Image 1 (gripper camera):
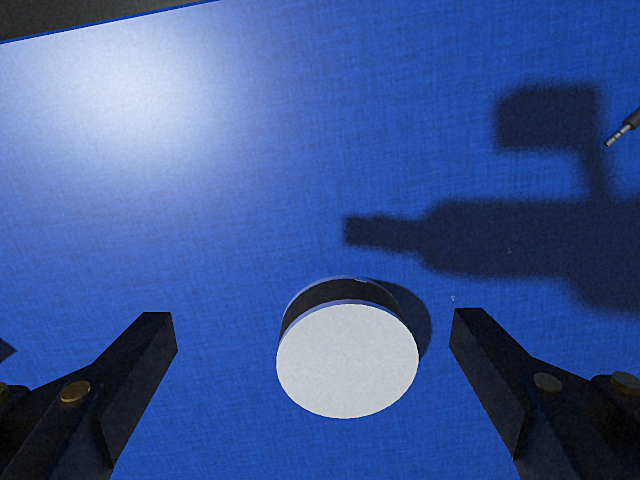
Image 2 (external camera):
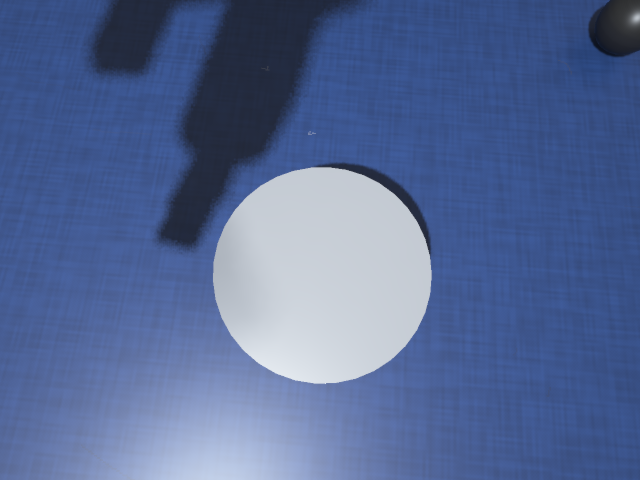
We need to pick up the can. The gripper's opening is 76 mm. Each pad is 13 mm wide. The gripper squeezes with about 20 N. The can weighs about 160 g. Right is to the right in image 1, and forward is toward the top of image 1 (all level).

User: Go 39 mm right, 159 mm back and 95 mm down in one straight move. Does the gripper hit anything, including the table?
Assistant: No
